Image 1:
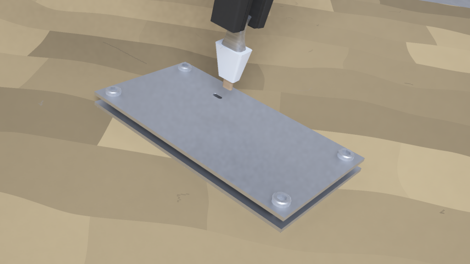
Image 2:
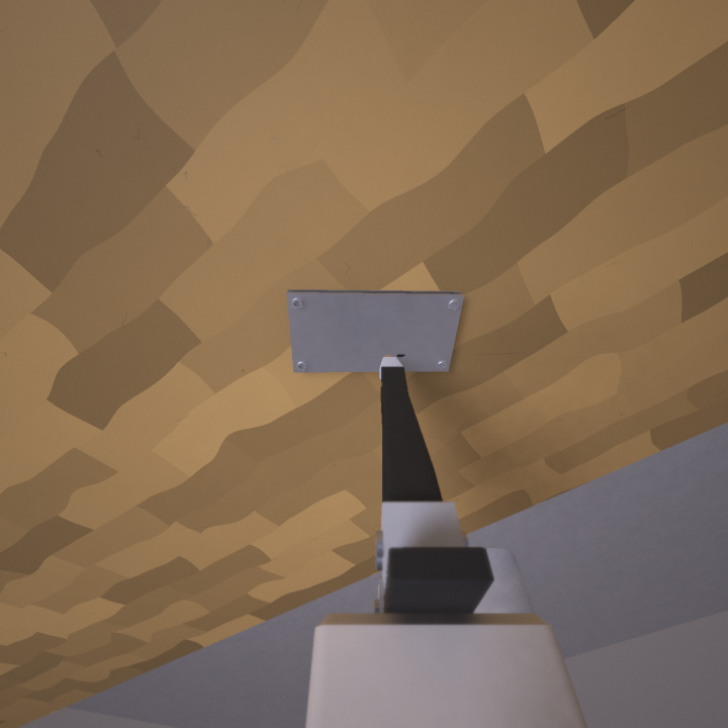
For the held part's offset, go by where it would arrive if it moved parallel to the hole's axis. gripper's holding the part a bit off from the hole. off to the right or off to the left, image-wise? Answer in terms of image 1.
to the right
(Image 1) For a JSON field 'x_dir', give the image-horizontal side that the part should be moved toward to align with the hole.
left
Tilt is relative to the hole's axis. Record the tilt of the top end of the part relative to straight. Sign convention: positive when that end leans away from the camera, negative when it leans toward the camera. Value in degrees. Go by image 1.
-4°
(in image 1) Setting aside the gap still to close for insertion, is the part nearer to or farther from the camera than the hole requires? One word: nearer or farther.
nearer
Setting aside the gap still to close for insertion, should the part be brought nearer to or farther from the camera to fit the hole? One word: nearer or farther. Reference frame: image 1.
farther
